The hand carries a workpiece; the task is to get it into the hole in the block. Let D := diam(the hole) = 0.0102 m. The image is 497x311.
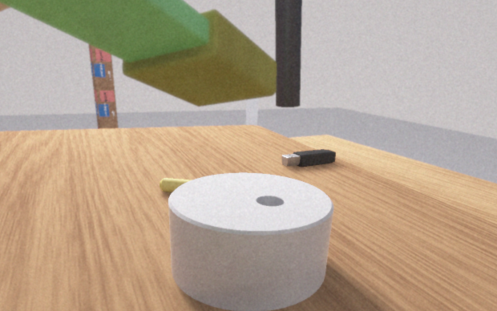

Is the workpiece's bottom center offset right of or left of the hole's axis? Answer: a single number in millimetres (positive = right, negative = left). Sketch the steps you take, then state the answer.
Bottom at x=287, y=105, hole at x=270, y=200
Gap along the axis ≈ 33.8 mm
Pushed straight in, it lands at x=281, y=198
Its miss has a component of 10.4 px right
Scale that way ≈ 2.72 px/mm
Offset = 10.4 / 2.72 = 3.8 mm
Final answer: 3.8
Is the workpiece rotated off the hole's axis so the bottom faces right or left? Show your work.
Bottom at x=287, y=105
30 mm back along its center line: x=288, y=5
If it were straight, that would be at x=295, y=5
The difference has a component of 6.8 px left
At about 3.26 px/mm, that's 6.8 / 3.26 = 2.1 mm
Its top leans asin(2.1 / 30) = 4° that way, so its bottom points right
Final answer: right
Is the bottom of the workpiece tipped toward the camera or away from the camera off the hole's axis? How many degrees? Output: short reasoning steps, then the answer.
If it were straight, the workpiece would be seen about 84° from end-on
It's seen about 81° from end-on
Its top leans 84 - 81 = 3° toward the camera, so its bottom points away from the camera
Final answer: 3° away
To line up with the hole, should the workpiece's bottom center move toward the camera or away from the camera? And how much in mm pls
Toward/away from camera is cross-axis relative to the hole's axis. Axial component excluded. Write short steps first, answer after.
Bottom at x=287, y=105, hole at x=270, y=200
Gap along the axis ≈ 33.8 mm
Pushed straight in, it lands at x=281, y=198
Its miss has a component of 2.8 px away from the camera
Scale that way ≈ 0.97 px/mm
Offset = 2.8 / 0.97 = 2.9 mm
Final answer: 2.9 mm toward
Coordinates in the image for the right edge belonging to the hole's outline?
x=284, y=201
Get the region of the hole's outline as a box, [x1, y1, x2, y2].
[256, 195, 284, 206]
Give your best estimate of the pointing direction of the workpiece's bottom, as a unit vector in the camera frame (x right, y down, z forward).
[0.01, 0.92, 0.40]
